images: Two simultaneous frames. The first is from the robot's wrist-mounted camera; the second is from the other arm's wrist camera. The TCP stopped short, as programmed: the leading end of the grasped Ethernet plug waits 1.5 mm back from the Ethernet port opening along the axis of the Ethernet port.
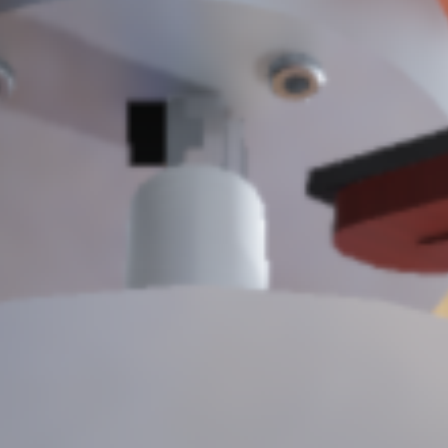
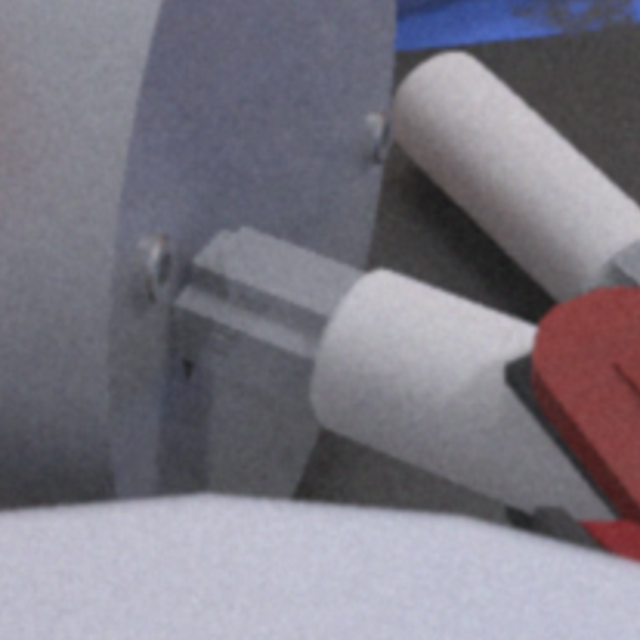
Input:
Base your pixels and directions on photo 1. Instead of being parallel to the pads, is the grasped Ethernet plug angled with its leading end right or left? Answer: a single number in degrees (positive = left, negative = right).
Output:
0

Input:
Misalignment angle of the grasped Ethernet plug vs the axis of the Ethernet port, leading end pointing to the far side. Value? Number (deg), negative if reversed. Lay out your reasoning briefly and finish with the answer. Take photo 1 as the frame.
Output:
If it were straight, the grasped Ethernet plug would be seen about 49° from end-on
It's seen about 35° from end-on
Its back end leans 49 - 35 = 14° to the near side, so its leading end points to the far side
So: 14

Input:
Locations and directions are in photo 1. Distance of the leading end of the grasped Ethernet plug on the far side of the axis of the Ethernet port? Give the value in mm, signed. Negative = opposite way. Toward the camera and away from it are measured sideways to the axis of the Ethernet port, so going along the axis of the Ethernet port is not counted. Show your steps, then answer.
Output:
Photo 1: leading end at [195, 136], Ethernet port at [156, 133]
Photo 2: leading end at [210, 290], Ethernet port at [204, 314]
Let g be the gap along the axis, d the offset away from photo 1's camera, and s the offset to the right in photo 1
s ≈ 4.6 mm
In photo 1 it looks 0.3 mm out along the axis: 0.75 g + 0.66 d - 0.01 s = 0.3
In photo 2 it looks -2.2 mm across the axis (down is positive): -0.73 d - 0.68 s = -2.2
Solving: g = 1.6 mm, d = -1.3 mm
So: -1.3

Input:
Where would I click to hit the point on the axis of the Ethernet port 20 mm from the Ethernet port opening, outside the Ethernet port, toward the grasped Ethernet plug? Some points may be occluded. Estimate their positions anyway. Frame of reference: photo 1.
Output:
[155, 270]

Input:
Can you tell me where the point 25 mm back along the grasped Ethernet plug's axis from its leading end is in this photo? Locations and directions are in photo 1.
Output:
[195, 273]

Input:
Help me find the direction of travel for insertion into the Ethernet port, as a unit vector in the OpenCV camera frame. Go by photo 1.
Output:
[-0.01, -0.78, 0.63]

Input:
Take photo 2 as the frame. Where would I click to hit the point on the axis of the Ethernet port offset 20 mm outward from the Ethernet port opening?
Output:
[411, 352]

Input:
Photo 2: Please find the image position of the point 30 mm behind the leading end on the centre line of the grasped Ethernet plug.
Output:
[501, 407]

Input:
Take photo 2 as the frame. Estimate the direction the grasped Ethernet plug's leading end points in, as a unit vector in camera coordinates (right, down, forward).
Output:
[-0.83, -0.35, 0.44]

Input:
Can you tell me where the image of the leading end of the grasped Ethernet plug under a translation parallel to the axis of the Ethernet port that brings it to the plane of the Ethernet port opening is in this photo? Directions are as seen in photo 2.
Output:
[194, 287]

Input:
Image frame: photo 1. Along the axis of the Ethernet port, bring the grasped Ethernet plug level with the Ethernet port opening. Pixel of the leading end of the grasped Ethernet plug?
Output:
[195, 126]
